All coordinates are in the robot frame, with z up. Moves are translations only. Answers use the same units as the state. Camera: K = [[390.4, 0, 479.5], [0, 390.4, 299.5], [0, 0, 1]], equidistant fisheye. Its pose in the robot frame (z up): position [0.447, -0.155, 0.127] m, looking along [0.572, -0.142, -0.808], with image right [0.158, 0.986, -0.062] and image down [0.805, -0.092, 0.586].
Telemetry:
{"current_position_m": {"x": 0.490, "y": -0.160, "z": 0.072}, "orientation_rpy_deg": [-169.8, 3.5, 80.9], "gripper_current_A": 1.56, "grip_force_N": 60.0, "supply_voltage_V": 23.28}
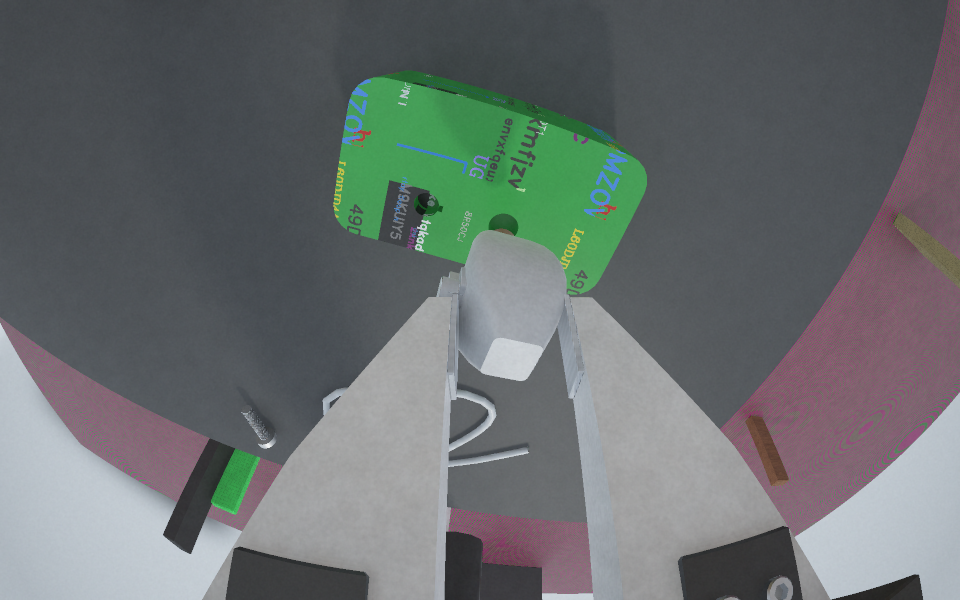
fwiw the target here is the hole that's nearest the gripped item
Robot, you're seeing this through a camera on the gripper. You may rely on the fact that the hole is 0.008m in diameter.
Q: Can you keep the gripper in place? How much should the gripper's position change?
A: {"x": 0.000, "y": 0.000, "z": 0.000}

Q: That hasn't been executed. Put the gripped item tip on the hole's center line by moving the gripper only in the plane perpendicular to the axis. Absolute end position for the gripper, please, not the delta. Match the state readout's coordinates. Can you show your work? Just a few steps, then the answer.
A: Now at {"x": 0.490, "y": -0.160, "z": 0.072}
Move by {"x": 0.001, "y": 0.000, "z": 0.000}
x: 0.490 + 0.001 = 0.491
y: -0.160 + 0.000 = -0.160
z: 0.072 + 0.000 = 0.072
Answer: {"x": 0.491, "y": -0.160, "z": 0.072}
